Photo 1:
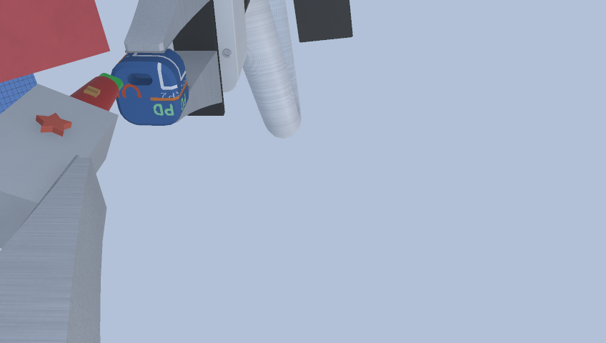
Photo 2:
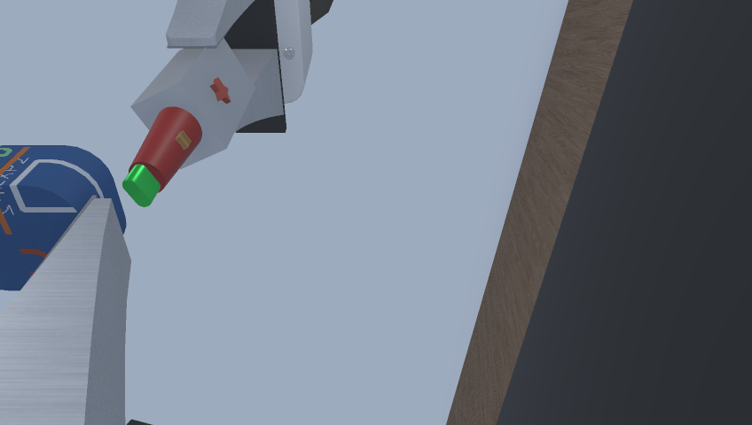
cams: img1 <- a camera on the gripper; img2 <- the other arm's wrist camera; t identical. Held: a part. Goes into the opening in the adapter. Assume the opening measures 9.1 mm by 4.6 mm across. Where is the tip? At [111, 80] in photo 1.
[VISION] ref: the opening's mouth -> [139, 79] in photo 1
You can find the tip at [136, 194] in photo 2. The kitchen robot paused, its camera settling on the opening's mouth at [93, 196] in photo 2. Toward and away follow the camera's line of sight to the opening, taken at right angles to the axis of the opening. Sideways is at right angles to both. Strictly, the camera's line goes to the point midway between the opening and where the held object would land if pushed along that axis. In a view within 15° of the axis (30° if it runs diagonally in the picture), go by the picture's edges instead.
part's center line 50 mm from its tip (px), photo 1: [43, 157]
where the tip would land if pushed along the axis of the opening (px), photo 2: [120, 219]

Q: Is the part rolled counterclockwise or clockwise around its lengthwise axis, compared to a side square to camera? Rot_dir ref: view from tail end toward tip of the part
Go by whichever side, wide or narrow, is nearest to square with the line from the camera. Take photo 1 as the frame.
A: counterclockwise
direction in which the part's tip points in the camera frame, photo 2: [-0.02, 0.59, -0.81]
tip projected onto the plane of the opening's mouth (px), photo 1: [121, 69]

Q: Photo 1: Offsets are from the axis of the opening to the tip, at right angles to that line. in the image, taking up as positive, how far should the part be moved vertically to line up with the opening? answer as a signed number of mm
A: -4 mm

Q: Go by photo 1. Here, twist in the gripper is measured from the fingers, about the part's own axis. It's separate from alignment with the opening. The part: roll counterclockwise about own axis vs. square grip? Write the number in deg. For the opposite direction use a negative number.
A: -25.6

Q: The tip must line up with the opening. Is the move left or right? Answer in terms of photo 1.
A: right

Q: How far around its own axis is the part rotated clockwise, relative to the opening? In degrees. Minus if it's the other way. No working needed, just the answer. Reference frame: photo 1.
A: 25.7

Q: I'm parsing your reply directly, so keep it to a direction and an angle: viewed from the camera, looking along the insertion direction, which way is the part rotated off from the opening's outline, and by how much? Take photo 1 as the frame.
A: clockwise 25.7°
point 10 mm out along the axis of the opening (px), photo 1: [131, 90]
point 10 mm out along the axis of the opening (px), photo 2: [112, 171]
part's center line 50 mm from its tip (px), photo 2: [198, 99]

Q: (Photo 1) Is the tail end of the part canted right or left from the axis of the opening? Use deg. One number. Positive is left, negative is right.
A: -1.0

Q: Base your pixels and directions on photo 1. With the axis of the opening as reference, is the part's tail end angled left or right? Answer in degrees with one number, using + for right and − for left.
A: 1.0

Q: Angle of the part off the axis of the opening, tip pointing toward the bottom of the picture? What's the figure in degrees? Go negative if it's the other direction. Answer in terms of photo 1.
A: 1.1

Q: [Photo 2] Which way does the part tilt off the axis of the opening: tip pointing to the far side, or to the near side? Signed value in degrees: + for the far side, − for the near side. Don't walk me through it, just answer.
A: 1.5

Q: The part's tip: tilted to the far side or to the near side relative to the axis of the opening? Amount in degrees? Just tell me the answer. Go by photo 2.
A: far side, 1.5°

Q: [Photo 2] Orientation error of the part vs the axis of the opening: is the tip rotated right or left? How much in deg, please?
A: left, 0.2°
